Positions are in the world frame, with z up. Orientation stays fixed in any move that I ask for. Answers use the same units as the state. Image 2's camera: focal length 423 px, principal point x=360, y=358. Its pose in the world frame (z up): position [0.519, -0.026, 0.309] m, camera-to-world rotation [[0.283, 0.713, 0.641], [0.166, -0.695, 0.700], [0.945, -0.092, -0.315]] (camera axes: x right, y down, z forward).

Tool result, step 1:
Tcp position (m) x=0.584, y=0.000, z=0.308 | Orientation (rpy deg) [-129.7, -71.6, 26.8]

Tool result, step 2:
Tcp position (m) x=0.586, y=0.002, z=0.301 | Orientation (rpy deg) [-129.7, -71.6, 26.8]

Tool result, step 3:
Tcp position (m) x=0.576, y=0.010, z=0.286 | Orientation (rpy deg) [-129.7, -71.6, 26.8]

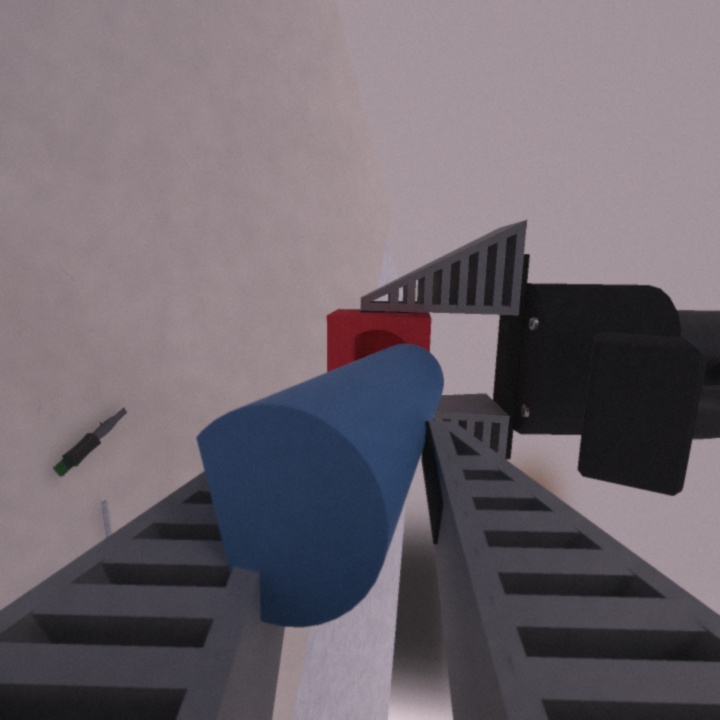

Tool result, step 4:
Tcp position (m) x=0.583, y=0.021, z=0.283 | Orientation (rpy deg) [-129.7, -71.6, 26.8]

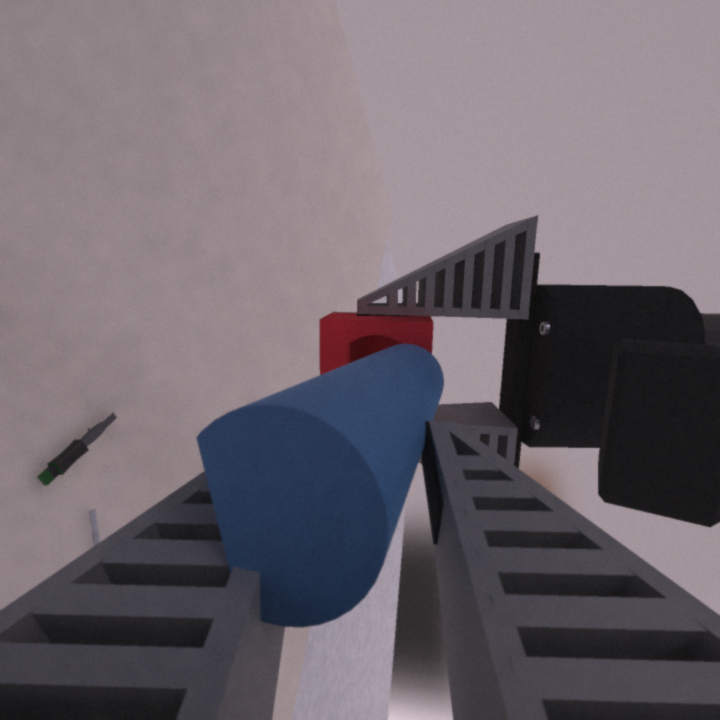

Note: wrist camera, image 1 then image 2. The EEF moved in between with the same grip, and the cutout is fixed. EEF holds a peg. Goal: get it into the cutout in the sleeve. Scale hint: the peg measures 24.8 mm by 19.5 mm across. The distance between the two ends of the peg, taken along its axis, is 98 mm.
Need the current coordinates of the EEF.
x=0.583, y=0.021, z=0.283
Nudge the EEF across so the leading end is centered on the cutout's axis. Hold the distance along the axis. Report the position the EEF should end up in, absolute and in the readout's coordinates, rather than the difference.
x=0.580, y=0.020, z=0.273
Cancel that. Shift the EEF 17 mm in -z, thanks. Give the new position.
x=0.583, y=0.021, z=0.266
